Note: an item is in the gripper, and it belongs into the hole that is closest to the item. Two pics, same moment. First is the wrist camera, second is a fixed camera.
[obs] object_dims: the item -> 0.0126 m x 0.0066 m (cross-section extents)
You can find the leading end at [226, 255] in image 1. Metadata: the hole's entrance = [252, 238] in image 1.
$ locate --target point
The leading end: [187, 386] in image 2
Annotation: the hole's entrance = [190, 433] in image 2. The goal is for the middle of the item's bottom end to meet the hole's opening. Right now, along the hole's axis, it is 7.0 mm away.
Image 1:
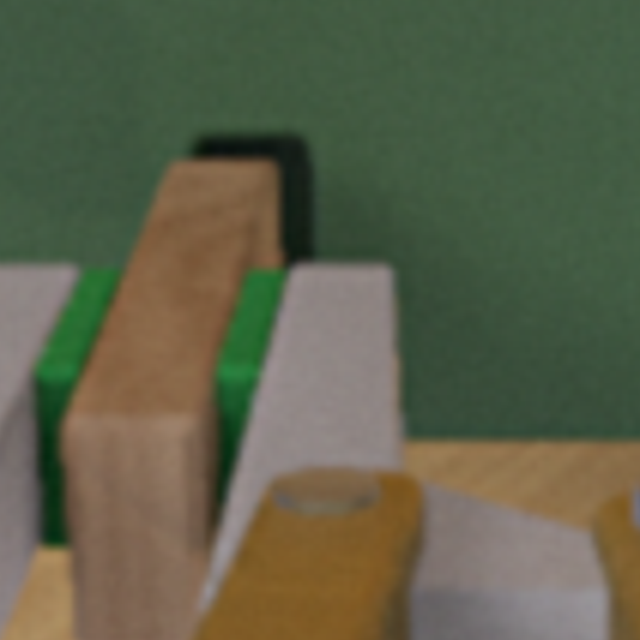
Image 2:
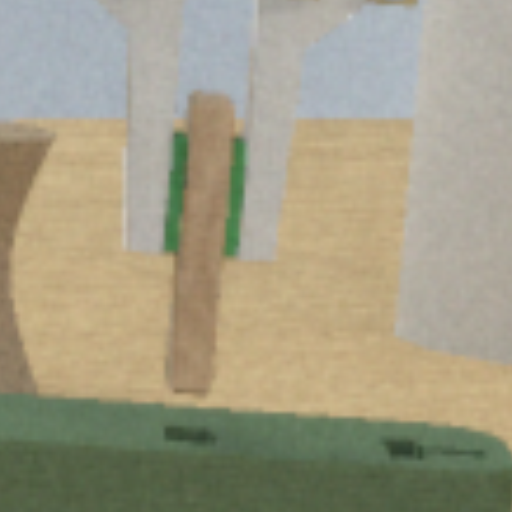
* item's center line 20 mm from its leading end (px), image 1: [191, 364]

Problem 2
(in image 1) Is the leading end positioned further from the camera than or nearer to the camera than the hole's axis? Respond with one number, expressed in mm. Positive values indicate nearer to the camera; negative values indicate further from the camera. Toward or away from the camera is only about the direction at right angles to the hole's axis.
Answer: 0.6

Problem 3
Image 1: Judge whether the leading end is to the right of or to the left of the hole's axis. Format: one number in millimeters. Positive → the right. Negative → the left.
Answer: -1.2

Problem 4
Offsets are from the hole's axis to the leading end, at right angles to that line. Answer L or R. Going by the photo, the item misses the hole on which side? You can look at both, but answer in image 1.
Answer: L
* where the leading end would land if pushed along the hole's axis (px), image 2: [183, 431]
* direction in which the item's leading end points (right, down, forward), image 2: [-0.09, 0.98, 0.16]
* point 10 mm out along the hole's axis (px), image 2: [195, 369]
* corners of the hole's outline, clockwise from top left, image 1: [190, 136], [311, 136], [314, 339], [195, 339]
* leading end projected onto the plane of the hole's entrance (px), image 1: [237, 224]

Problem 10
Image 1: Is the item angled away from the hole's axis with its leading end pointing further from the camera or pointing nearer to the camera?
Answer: nearer

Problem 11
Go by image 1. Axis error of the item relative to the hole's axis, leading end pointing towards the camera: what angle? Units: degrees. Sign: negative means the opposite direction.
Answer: 1.5
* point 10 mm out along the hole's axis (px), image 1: [238, 284]
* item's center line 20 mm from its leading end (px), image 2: [198, 259]
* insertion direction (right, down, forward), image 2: [-0.09, 0.99, 0.13]

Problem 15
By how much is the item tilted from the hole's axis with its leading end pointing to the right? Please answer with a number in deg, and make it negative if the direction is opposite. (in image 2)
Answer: 0.0

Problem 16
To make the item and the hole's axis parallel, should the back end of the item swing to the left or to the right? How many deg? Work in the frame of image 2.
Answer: 0.0°
